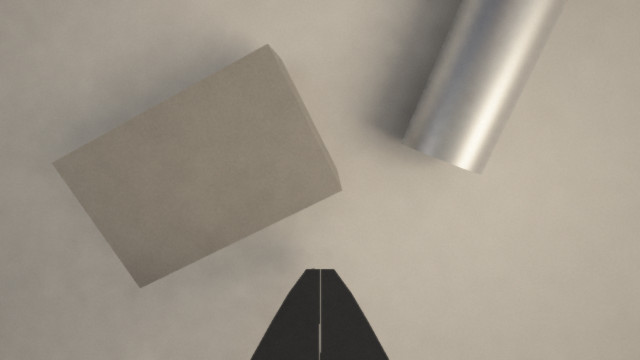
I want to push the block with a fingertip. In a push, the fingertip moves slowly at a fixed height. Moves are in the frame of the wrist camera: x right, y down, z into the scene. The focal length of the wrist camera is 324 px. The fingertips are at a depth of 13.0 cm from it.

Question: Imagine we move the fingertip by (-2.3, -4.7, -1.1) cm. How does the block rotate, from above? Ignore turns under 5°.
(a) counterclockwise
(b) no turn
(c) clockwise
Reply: a

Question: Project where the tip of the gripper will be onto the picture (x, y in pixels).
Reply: (257, 156)

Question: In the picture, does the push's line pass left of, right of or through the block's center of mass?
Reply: Right of it

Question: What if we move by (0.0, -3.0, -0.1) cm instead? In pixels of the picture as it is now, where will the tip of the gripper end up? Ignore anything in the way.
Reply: (320, 202)

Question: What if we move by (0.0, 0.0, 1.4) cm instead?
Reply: (320, 267)

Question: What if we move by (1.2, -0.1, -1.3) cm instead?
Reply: (353, 285)

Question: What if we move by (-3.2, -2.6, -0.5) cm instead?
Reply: (237, 211)
